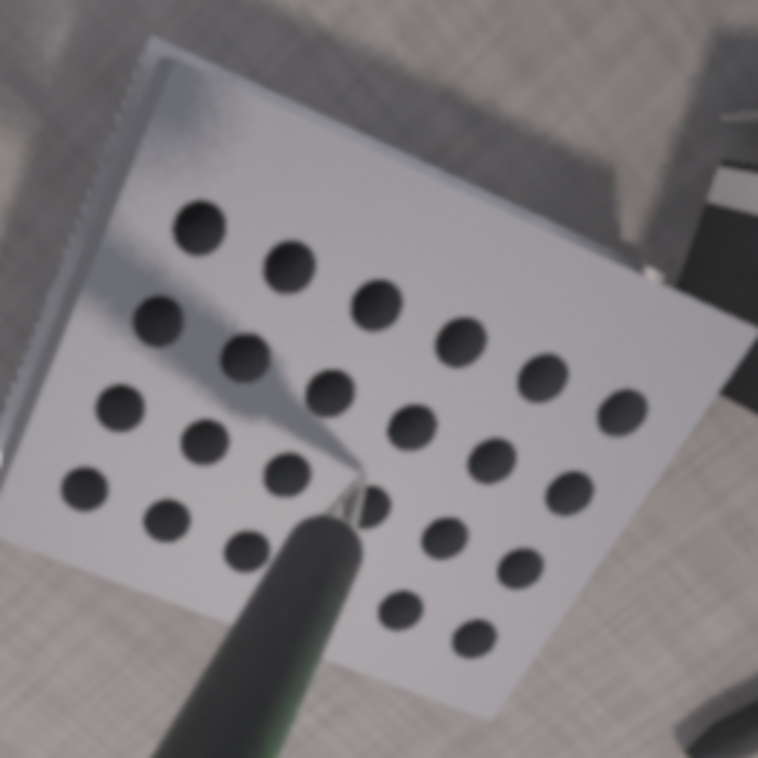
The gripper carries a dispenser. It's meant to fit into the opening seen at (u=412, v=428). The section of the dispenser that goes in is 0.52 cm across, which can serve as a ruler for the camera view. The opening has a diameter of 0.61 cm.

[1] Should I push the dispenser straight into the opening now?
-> No. Tilt the dispenser's tail end 22.1 degrees right, pivoting on its tip. Move the dispenser 5.5 mm right and 5.6 mm up in the image. Then slide it straight in.
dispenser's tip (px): (363, 475)
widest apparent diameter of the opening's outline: 54 px
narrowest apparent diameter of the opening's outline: 46 px
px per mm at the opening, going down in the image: 8.1
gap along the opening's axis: 1.3 mm
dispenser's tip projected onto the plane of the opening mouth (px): (360, 471)
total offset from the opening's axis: 7.8 mm
